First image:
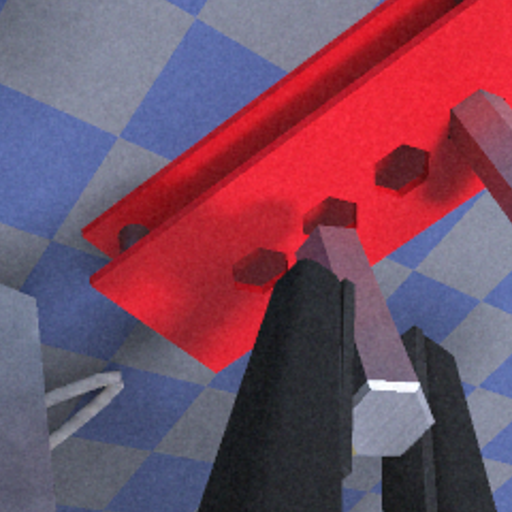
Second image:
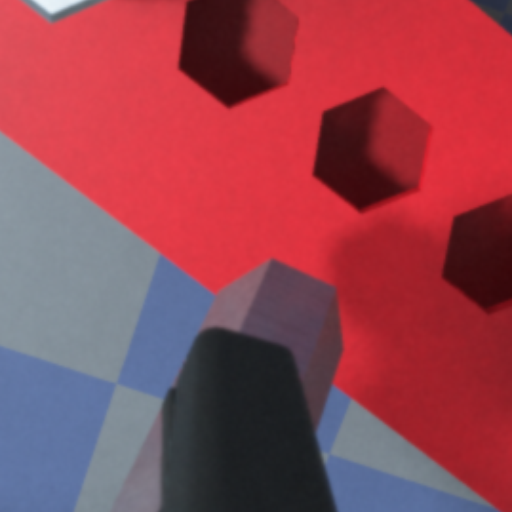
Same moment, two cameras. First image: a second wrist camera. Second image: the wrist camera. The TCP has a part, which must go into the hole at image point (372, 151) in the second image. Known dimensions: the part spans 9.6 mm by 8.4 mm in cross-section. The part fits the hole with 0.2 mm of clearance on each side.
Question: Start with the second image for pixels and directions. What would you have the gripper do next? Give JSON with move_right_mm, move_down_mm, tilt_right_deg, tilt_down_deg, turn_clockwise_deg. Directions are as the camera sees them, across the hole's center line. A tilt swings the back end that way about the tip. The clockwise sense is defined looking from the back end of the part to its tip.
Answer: {"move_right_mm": 7.3, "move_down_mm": -8.6, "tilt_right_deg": 12, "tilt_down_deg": -14, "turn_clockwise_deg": 15}
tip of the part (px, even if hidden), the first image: [330, 254]
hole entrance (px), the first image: [330, 222]
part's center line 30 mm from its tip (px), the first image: [372, 380]
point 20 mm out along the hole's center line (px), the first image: [373, 309]
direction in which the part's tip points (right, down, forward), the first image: [-0.17, -0.48, 0.86]
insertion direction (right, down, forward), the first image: [-0.33, -0.68, 0.66]
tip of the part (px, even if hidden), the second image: [282, 315]
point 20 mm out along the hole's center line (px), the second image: [396, 200]
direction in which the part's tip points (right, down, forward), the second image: [0.25, -0.56, 0.79]
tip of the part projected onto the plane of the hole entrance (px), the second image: [277, 257]
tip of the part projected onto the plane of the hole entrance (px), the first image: [293, 176]
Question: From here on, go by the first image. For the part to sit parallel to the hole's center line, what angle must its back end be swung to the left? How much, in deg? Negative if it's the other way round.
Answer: -2.9
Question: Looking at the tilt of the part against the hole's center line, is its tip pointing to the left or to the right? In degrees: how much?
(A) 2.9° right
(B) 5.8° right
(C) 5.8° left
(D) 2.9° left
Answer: A
